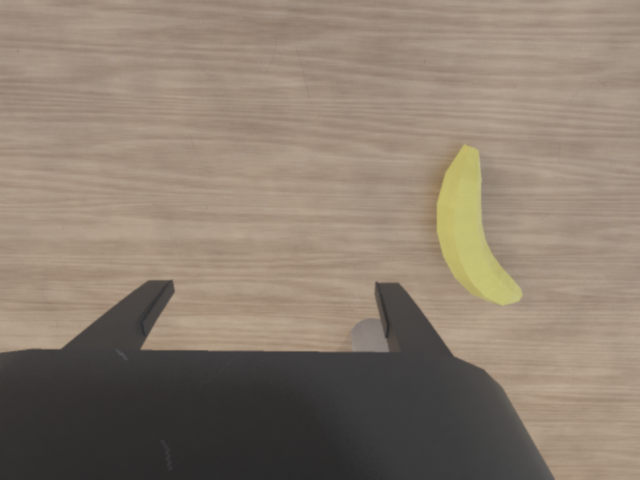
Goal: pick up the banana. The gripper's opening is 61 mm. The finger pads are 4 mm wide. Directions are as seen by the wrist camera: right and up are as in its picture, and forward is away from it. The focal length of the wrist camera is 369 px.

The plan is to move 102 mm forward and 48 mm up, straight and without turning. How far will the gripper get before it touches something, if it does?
All the way

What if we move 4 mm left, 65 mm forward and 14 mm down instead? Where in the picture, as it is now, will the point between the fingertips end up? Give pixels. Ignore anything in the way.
(282, 299)

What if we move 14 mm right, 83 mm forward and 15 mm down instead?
(321, 295)

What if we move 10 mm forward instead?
(278, 282)

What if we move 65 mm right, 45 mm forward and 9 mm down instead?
(439, 295)
